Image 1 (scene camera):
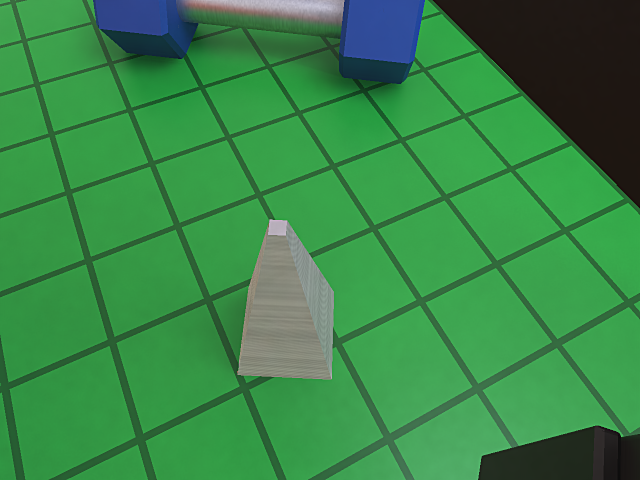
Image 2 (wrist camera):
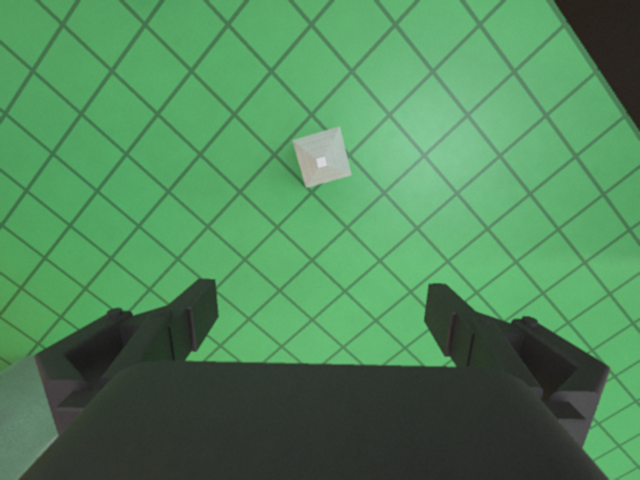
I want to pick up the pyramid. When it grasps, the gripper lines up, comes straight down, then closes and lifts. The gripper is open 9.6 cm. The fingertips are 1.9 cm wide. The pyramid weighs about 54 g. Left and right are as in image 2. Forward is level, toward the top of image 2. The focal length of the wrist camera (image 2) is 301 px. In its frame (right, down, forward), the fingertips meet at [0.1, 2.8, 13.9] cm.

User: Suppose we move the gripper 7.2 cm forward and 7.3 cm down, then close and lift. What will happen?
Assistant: It's held firmly, and lifts cleanly.
